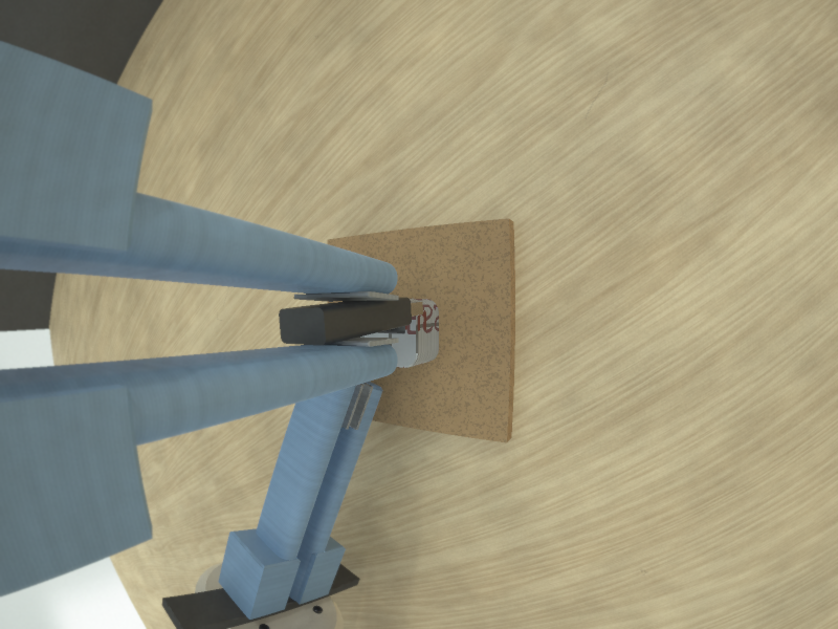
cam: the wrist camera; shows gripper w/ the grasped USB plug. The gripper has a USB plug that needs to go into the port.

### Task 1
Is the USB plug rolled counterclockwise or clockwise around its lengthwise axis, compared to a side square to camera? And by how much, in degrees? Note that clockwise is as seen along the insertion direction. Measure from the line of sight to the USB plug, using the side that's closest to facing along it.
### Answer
clockwise, 7°
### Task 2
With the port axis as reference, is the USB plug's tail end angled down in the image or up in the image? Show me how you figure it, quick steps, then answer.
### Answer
Tip at (408, 308)
50 mm back along its center line: (311, 324)
If it were straight, that would be at (307, 311)
The difference has a component of 13.7 px down in the image
At about 3.92 px/mm, that's 13.7 / 3.92 = 3.5 mm
Its tail end leans asin(3.5 / 50) = 4° that way, so its tip points up in the image
Answer: down
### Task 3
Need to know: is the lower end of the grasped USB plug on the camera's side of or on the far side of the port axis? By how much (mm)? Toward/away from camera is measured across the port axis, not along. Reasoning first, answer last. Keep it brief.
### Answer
Tip at (408, 308), port at (390, 325)
Gap along the axis ≈ 0.4 mm
Pushed straight in, it lands at (409, 308)
Its miss has a component of 19.7 px towards the camera
Scale that way ≈ 2.3 px/mm
Offset = 19.7 / 2.3 = 8.6 mm
Answer: camera's side, 8.6 mm
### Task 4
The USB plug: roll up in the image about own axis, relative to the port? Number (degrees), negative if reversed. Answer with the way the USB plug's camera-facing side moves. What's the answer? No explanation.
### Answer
1
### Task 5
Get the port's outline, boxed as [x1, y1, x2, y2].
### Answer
[376, 318, 404, 333]
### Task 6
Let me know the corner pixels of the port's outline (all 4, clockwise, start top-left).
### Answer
(376, 318), (404, 319), (404, 333), (376, 332)
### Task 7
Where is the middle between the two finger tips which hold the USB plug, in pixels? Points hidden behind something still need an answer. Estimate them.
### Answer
(362, 319)
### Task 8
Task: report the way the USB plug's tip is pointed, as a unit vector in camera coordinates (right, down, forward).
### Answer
[0.49, -0.11, 0.87]
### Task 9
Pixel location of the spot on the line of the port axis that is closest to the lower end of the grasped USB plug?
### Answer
(389, 326)
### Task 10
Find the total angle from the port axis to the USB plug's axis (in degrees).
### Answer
4°
